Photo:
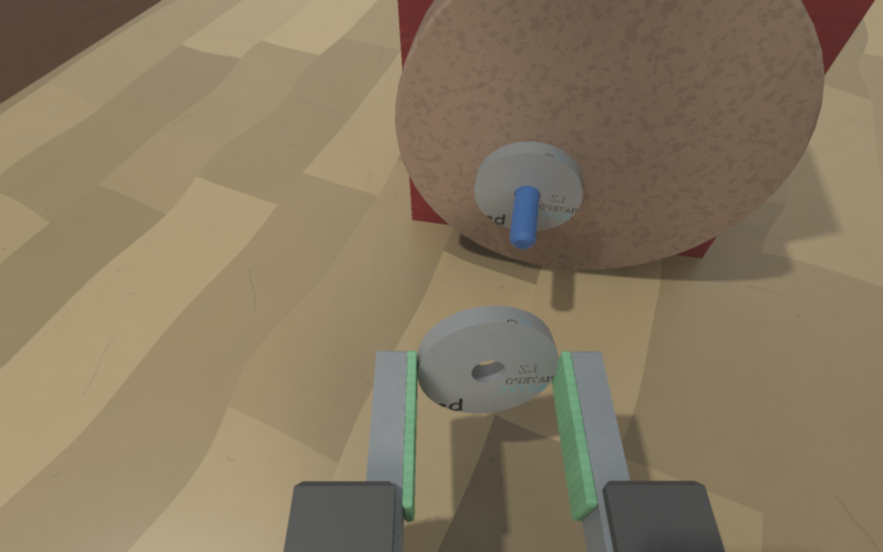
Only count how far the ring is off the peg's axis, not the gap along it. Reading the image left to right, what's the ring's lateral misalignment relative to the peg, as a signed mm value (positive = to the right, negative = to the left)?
-5.1 mm
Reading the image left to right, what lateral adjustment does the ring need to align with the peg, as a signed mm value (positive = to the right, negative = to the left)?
+5.1 mm
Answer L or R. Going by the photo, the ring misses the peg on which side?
L
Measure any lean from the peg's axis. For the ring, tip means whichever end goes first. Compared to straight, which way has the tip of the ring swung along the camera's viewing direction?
Away from the camera
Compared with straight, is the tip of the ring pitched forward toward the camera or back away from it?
The tip is pitched back away from the camera.
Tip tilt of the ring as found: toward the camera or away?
As found, the tip is tilted 13° away from the camera.
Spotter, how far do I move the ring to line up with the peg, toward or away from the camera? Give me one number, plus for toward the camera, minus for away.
-1.9 mm
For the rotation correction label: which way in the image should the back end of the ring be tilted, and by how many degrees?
Left, 15°
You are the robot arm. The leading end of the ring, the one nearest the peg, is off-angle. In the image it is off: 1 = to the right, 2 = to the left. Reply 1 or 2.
2
